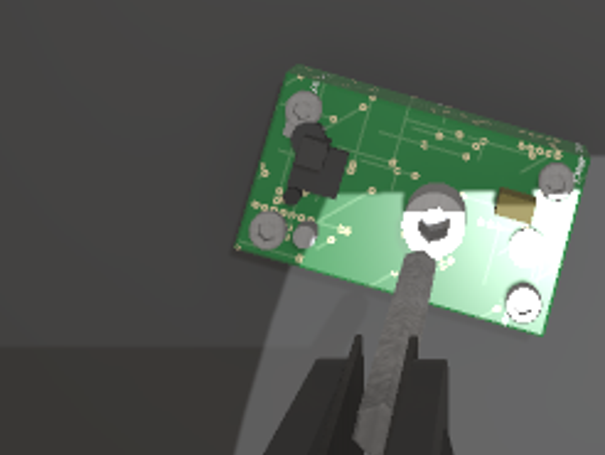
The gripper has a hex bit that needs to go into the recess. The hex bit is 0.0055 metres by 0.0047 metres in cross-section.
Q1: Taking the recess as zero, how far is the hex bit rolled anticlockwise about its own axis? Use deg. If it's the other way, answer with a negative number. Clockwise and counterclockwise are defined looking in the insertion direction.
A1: 4

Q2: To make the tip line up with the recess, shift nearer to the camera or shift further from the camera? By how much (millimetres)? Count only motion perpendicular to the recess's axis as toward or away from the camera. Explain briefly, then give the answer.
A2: Tip at (419, 266), recess at (433, 225)
Gap along the axis ≈ 42.0 mm
Pushed straight in, it lands at (435, 191)
Its miss has a component of 33.0 px nearer to the camera
Scale that way ≈ 5.62 px/mm
Offset = 33.0 / 5.62 = 5.9 mm
=> 5.9 mm further

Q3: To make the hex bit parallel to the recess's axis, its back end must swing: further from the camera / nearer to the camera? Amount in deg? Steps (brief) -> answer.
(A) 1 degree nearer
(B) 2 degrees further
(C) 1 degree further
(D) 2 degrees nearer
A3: Tip at (419, 266)
30 mm back along its center line: (396, 360)
If it were straight, that would be at (401, 352)
The difference has a component of 8.3 px further from the camera
At about 9.09 px/mm, that's 8.3 / 9.09 = 0.9 mm
Its back end leans asin(0.9 / 30) = 2° that way, so its tip points nearer to the camera
=> D

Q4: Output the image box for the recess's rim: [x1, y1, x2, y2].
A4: [418, 209, 449, 241]

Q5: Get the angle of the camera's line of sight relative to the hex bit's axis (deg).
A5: 20
